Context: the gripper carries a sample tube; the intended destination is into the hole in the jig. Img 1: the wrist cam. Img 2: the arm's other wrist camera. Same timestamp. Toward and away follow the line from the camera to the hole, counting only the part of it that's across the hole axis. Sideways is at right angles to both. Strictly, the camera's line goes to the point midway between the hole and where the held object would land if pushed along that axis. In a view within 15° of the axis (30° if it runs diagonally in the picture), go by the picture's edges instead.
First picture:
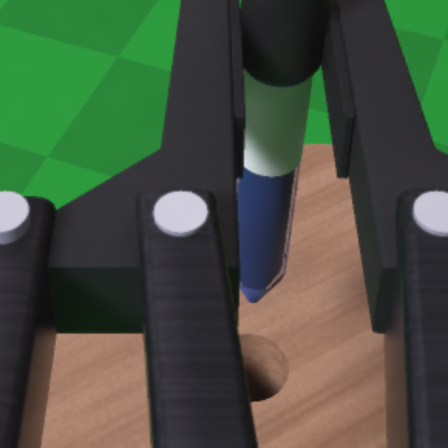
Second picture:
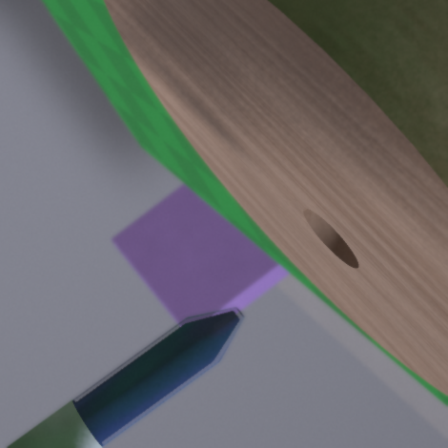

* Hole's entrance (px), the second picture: x=330, y=238

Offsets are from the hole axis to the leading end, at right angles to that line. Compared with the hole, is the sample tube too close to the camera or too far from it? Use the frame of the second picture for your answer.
Too close

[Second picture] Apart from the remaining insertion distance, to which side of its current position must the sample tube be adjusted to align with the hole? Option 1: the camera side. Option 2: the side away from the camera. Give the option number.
2
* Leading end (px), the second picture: x=240, y=312
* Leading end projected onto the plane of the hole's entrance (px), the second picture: x=334, y=240

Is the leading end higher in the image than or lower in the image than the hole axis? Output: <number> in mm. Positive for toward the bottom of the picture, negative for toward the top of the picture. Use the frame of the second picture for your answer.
0.7

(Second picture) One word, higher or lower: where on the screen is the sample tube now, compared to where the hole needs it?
lower
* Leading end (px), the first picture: x=253, y=297
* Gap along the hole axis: 18.5 mm
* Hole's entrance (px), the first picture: x=250, y=367
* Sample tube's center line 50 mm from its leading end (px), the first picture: x=283, y=23
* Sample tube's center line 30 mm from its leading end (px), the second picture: x=84, y=424
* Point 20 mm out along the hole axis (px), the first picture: x=254, y=282

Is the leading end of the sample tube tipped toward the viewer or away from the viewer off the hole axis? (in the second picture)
Away

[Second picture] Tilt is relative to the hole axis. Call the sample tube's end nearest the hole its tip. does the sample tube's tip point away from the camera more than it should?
yes
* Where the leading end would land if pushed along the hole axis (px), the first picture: x=249, y=374

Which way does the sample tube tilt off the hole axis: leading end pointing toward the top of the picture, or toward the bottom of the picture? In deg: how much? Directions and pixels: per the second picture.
Down, 1°

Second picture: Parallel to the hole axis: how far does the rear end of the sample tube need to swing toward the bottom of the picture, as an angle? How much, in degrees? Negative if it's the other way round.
1

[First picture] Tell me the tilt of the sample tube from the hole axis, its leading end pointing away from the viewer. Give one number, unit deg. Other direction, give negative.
1
